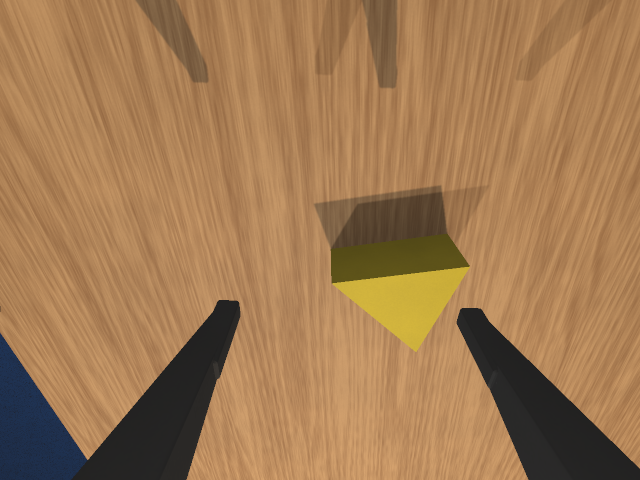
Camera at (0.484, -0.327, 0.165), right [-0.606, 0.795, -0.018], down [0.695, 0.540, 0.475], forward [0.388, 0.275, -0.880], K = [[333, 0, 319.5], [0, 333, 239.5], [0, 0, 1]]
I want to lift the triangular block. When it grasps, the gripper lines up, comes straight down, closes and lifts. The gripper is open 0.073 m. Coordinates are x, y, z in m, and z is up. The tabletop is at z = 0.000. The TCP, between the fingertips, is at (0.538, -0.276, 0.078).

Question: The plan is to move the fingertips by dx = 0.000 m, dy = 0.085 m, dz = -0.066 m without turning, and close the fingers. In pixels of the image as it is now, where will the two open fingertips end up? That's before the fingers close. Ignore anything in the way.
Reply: (392, 304) and (518, 308)

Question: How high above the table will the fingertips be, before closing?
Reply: 0.012 m

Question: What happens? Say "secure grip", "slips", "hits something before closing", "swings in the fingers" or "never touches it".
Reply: hits something before closing

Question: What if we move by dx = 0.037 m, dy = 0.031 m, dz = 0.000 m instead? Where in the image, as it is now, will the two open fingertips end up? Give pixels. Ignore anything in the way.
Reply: (260, 401) and (440, 407)

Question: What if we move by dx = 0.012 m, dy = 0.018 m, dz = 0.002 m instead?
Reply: (265, 357) and (468, 364)

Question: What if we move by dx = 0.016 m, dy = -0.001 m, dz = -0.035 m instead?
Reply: (236, 278) and (400, 283)

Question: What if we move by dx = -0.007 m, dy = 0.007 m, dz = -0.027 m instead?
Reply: (278, 261) and (459, 267)

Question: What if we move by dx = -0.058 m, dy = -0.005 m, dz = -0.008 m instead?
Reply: (335, 155) and (593, 163)

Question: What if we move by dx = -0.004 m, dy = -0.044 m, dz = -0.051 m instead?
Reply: (184, 175) and (354, 181)

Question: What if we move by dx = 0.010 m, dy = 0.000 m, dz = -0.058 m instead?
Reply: (256, 244) and (402, 249)
